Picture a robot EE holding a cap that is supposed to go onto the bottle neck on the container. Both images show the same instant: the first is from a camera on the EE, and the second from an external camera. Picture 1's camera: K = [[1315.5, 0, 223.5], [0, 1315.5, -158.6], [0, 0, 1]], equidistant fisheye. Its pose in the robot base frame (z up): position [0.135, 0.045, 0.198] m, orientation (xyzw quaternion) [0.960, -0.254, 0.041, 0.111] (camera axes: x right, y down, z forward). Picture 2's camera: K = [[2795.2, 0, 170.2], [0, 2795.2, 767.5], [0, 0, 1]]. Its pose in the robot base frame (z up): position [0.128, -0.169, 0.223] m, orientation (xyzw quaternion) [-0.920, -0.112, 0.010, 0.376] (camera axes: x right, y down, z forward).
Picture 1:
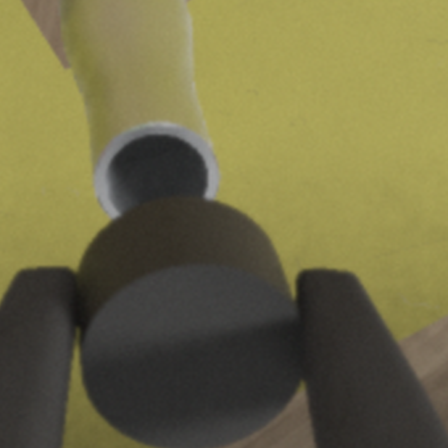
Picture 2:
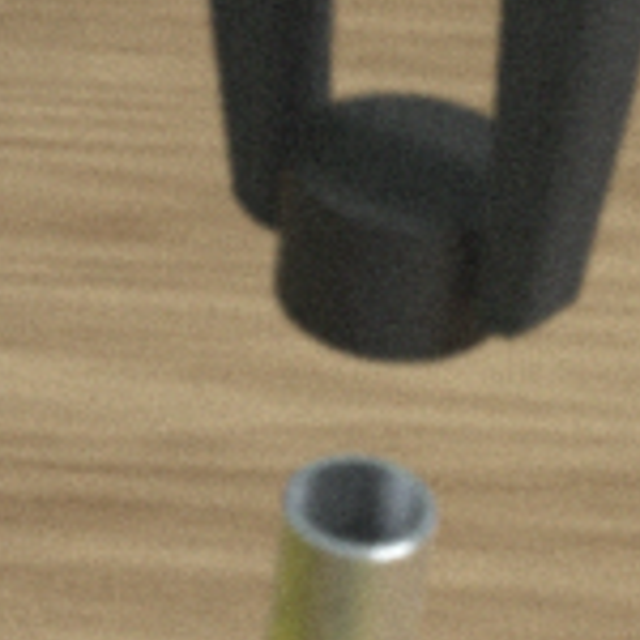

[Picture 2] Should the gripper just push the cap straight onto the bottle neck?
Yes. It's lined up and straight, so guide it straight on.
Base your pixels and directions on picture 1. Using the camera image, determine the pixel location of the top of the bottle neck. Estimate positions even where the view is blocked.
(157, 180)
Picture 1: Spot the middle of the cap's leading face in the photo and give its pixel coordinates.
(178, 286)
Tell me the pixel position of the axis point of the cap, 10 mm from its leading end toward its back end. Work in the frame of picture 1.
(193, 353)
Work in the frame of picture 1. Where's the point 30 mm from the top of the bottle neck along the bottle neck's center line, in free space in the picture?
(194, 356)
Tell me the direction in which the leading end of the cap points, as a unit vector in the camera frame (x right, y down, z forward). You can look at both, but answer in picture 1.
[-0.14, -0.19, 0.97]
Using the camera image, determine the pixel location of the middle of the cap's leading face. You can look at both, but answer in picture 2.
(389, 294)
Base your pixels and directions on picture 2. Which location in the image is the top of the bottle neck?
(360, 502)
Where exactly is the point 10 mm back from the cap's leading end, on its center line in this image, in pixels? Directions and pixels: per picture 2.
(407, 174)
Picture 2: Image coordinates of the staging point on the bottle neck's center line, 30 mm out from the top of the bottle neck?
(410, 164)
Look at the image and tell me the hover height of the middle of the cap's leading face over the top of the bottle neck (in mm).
19.3
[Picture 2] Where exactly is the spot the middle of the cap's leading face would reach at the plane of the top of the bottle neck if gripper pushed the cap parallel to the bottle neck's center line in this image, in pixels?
(358, 504)
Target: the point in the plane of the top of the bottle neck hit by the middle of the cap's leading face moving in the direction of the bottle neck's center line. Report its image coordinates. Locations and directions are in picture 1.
(157, 182)
